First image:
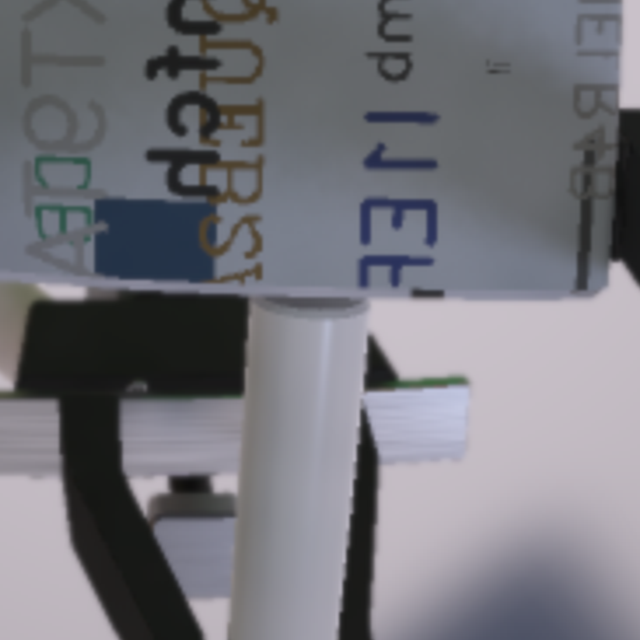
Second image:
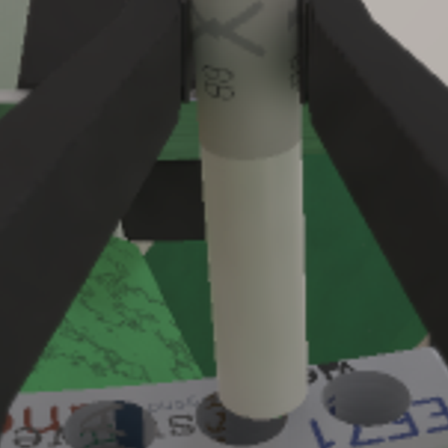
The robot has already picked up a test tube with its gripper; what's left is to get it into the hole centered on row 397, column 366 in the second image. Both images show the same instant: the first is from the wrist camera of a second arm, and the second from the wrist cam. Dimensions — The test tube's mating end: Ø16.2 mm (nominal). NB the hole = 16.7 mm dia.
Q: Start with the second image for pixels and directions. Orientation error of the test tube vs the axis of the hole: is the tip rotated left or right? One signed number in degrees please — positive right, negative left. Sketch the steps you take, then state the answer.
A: Tip at (263, 393)
50 mm back along its center line: (251, 160)
If it were straight, that would be at (268, 160)
The difference has a component of 16.7 px left
At about 6.21 px/mm, that's 16.7 / 6.21 = 2.7 mm
Its tail end leans asin(2.7 / 50) = 3° that way, so its tip points right
=> 3
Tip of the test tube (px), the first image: (311, 293)
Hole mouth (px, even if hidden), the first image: (453, 272)
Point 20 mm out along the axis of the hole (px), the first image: (445, 407)
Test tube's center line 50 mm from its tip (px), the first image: (284, 608)
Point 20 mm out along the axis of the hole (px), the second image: (373, 314)
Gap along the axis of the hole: 2.5 mm
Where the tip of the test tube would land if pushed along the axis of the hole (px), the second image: (262, 403)
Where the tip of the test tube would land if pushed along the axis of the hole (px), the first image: (311, 275)
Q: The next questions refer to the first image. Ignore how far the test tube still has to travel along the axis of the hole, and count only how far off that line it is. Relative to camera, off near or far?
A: Near
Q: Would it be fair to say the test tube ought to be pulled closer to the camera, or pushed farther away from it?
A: pushed
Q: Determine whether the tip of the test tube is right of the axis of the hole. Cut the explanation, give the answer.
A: No
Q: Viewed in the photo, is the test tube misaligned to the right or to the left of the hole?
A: Left
